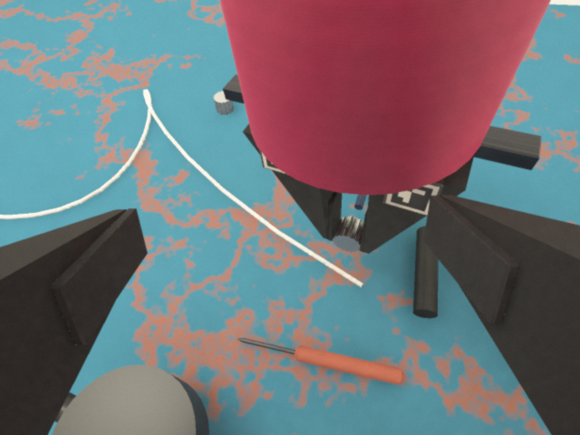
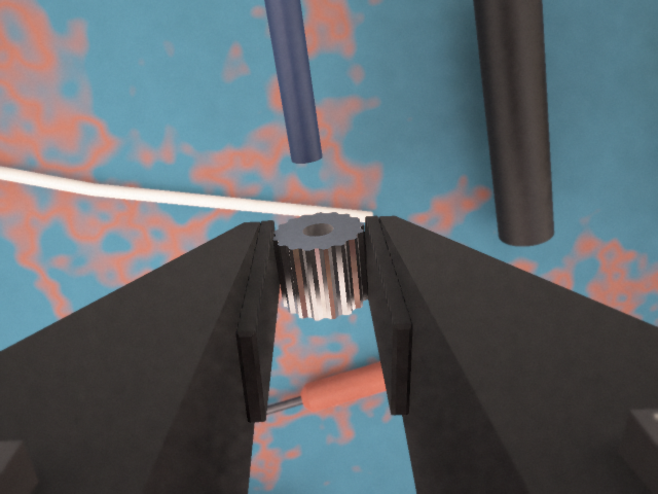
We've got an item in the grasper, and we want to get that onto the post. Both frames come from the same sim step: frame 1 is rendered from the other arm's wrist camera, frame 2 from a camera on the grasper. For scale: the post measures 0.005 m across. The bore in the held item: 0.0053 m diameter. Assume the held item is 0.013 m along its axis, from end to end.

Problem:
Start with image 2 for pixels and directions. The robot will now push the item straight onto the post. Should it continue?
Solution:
Yes. It's lined up and straight, so slide it straight on.
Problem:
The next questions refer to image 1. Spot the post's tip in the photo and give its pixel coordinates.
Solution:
(358, 207)
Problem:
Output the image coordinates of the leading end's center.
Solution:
(353, 224)
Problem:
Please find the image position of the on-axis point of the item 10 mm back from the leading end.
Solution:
(348, 239)
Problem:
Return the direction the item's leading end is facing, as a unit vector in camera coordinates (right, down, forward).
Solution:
[0.37, -0.78, 0.50]
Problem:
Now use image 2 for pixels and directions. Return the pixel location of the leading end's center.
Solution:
(318, 229)
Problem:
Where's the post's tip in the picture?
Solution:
(307, 158)
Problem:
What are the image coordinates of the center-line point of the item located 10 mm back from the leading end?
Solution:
(324, 280)
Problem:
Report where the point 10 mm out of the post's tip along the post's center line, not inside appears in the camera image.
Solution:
(315, 216)
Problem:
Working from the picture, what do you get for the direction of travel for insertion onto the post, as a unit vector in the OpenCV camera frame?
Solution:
[-0.13, -0.89, -0.43]
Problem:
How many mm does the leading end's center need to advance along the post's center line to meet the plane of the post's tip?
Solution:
12.6 mm
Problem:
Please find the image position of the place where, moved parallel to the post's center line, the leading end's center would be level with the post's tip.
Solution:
(306, 158)
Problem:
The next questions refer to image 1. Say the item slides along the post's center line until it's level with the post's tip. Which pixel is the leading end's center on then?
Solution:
(358, 207)
